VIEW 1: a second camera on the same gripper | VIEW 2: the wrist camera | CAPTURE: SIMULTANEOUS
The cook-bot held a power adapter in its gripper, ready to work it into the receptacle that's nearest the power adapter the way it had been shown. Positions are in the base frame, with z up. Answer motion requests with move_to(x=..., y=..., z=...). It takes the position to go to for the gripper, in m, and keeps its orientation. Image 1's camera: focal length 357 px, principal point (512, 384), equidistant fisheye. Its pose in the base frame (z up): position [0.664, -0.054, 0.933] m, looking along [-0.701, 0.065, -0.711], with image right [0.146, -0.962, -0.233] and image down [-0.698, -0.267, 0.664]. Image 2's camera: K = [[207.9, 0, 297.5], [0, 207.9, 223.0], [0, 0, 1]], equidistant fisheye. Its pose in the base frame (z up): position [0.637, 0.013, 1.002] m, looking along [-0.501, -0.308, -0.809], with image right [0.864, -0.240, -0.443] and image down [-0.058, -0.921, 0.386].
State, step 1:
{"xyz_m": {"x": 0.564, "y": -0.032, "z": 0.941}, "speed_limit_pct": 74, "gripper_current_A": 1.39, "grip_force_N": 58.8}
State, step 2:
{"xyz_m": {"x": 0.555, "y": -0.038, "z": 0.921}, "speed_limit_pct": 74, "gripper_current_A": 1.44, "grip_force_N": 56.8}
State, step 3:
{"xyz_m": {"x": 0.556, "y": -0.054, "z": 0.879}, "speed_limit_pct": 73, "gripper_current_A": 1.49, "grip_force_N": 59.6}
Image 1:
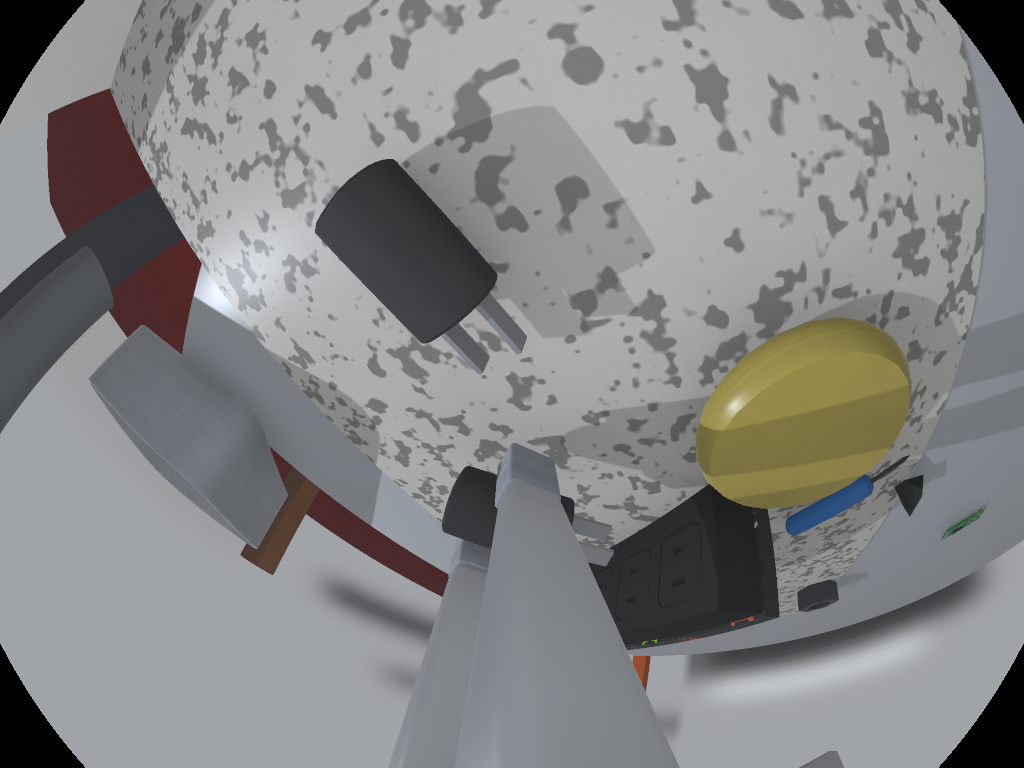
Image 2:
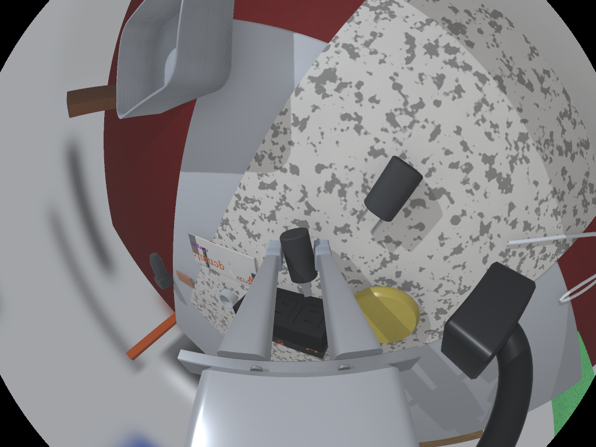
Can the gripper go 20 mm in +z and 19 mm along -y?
move_to(x=0.556, y=-0.073, z=0.899)

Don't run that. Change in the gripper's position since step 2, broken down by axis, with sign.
{"x": 0.001, "y": -0.016, "z": -0.042}
